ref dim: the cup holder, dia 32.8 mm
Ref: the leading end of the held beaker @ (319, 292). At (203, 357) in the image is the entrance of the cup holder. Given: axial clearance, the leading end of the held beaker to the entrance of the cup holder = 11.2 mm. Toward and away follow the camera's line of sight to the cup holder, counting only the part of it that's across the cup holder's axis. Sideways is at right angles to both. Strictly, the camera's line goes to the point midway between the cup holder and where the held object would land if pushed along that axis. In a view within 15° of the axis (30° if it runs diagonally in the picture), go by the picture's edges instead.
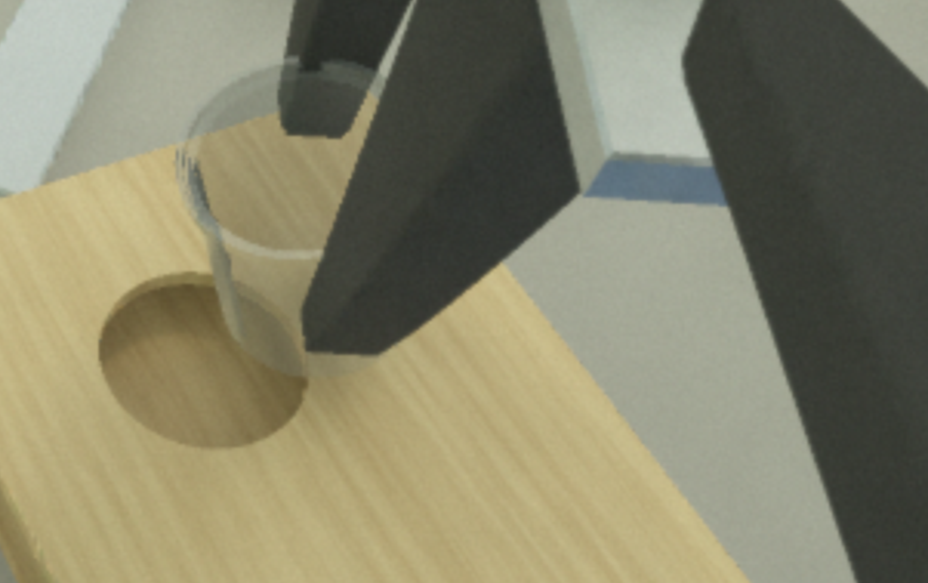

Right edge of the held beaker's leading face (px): (417, 311)
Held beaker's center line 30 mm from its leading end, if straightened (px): (363, 166)
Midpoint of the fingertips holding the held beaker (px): (323, 222)
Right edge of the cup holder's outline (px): (306, 391)
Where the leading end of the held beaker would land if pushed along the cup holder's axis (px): (304, 333)
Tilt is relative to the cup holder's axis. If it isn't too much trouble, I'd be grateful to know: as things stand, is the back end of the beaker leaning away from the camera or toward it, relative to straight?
Toward
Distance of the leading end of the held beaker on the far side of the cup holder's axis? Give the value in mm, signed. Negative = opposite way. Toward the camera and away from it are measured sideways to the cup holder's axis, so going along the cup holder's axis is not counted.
10
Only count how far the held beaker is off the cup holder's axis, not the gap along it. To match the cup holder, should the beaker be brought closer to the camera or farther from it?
Closer
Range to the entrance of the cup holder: 28.0 cm
